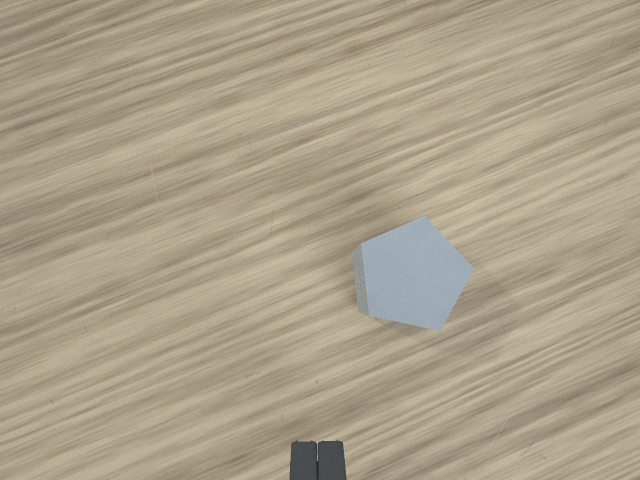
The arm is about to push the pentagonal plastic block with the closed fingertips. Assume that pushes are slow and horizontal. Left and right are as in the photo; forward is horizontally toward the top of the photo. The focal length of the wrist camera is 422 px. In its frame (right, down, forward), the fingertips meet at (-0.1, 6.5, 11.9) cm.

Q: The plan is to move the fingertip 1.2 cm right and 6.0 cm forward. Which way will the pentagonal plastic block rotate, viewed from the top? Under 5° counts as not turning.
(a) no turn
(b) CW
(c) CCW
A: b

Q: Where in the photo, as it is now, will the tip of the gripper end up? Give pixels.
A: (357, 258)

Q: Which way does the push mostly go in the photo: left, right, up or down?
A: up

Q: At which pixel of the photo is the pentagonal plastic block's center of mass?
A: (404, 276)

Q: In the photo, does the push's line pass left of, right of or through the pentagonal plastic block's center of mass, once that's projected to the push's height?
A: Left of it

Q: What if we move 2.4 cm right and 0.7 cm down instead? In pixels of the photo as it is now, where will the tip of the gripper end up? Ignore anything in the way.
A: (396, 459)
